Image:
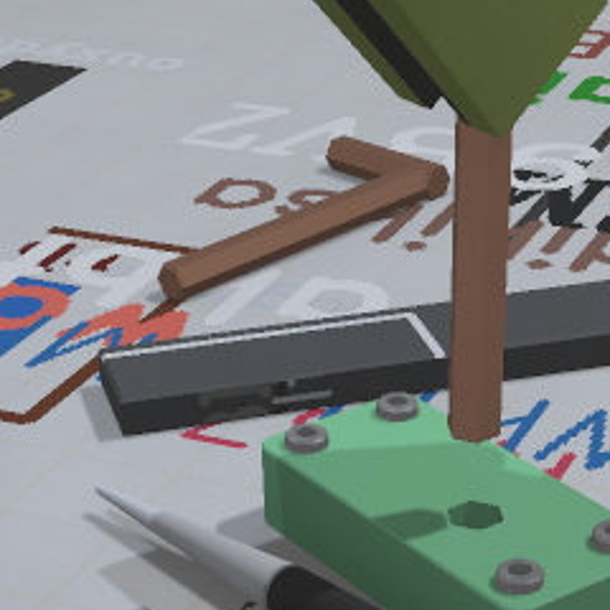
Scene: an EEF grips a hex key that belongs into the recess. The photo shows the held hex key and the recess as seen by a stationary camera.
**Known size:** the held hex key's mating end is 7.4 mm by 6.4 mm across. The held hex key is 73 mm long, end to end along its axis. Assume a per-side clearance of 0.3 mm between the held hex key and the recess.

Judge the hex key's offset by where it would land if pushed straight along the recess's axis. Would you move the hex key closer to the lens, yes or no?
Yes
